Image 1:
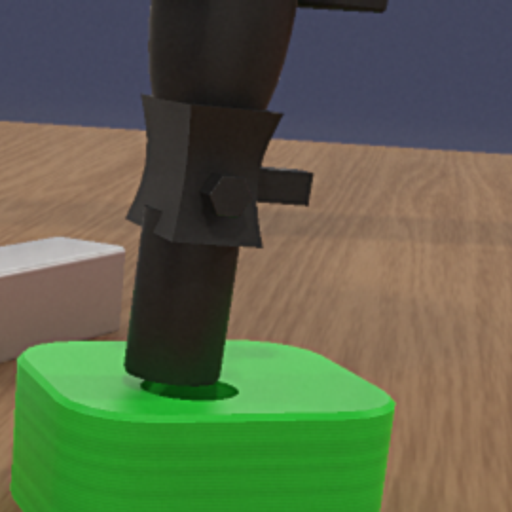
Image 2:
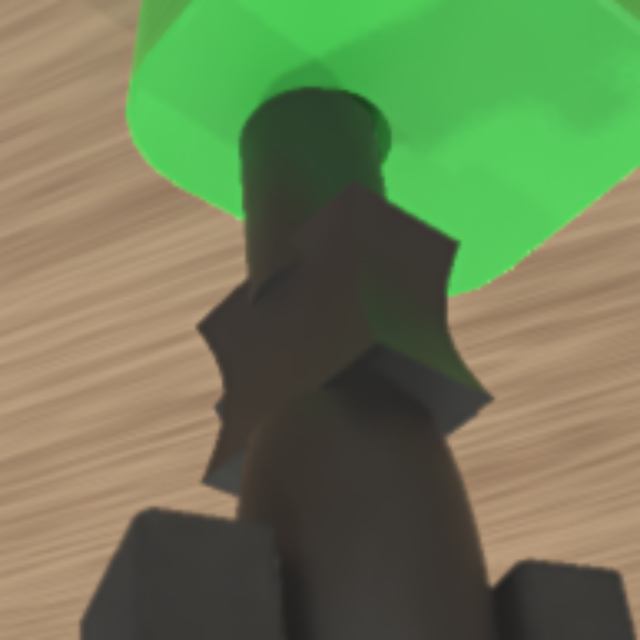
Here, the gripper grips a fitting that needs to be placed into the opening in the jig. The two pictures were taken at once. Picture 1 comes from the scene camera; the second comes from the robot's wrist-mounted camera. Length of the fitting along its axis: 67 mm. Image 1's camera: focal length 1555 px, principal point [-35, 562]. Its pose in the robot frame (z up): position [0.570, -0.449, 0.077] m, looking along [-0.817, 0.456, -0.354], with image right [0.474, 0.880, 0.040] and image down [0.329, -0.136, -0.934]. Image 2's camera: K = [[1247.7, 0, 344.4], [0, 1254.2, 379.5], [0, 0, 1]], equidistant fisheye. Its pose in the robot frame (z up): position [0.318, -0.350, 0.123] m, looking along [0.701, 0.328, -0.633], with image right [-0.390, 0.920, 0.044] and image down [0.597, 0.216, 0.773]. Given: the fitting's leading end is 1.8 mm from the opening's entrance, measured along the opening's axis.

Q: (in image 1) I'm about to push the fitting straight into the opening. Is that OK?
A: No. Swing the fitting's back end 2.9° to the left and 2.0° toward the viewer, pivoting on its leading end. Move the fitting 2.7 mm to the right. Then guide it straight in.
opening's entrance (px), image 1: [189, 388]
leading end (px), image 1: [171, 375]
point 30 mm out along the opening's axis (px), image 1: [208, 176]
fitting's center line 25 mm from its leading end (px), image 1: [195, 199]
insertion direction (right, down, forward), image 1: [-0.04, 0.93, 0.35]
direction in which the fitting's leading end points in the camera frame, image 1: [-0.09, 0.94, 0.33]
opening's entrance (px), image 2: [323, 142]
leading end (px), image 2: [307, 137]
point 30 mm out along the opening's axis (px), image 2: [334, 363]
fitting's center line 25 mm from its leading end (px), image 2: [329, 323]
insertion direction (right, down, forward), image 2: [-0.04, -0.77, 0.63]
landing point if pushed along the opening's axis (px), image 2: [306, 126]
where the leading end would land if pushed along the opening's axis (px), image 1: [170, 387]
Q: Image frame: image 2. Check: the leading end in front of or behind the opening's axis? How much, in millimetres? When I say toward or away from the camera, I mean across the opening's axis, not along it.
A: 2.2 mm in front
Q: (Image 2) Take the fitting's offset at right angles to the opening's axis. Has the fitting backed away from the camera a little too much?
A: No
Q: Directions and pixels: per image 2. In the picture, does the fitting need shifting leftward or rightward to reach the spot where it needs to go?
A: It needs shifting rightward.
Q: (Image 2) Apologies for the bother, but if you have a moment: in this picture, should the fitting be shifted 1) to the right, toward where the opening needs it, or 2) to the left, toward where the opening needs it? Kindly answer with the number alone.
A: 1
